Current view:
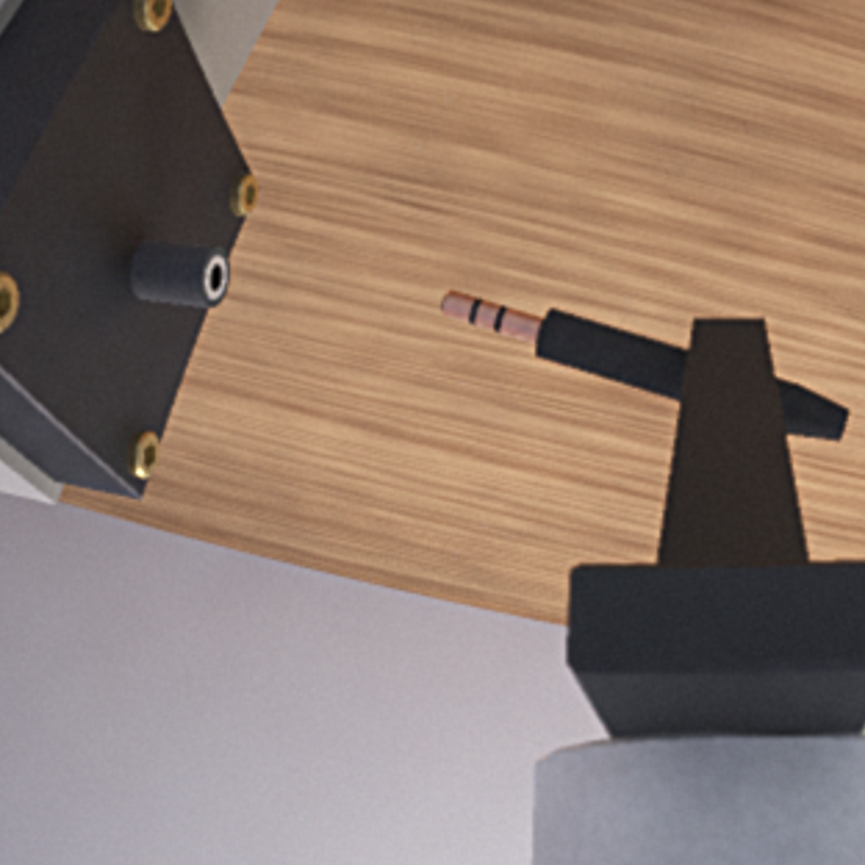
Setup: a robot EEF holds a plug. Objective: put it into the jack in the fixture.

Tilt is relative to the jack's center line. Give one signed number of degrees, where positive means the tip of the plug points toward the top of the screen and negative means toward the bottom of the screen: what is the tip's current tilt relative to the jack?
9
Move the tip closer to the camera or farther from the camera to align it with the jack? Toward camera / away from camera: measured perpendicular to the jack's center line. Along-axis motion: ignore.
Farther
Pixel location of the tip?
(444, 301)
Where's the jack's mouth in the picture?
(215, 277)
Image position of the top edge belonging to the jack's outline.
(217, 263)
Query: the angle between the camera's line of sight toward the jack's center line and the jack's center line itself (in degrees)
61 degrees
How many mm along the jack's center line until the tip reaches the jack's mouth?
35.1 mm
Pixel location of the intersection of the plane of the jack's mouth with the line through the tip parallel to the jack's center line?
(211, 273)
